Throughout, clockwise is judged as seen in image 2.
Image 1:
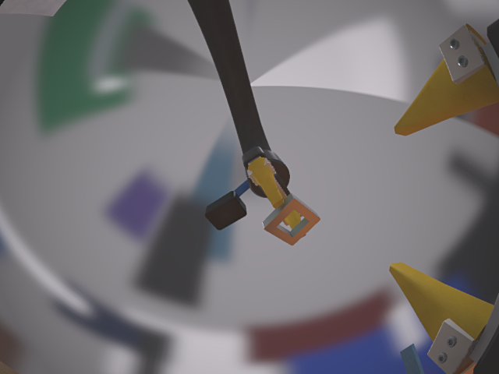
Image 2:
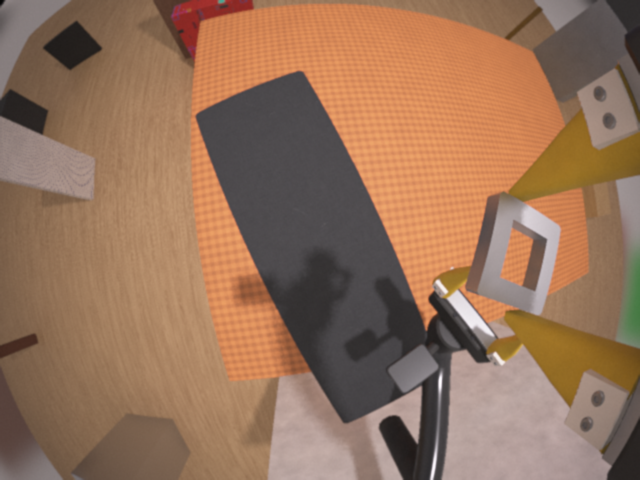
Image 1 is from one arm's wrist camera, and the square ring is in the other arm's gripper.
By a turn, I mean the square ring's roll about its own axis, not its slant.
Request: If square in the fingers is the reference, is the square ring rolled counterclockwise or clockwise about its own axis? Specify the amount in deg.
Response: Clockwise, 16 degrees
